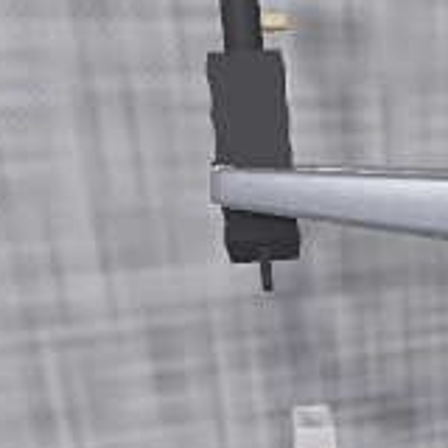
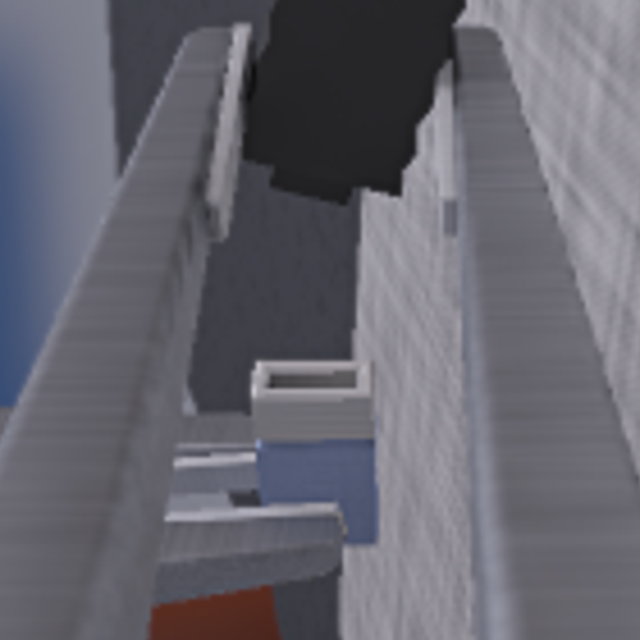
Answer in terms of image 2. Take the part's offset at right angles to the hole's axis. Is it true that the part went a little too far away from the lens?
Yes
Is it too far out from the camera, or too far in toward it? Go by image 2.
Too far out from the camera, 6 mm.
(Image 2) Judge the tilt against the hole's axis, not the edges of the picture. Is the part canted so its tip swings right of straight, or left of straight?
Left
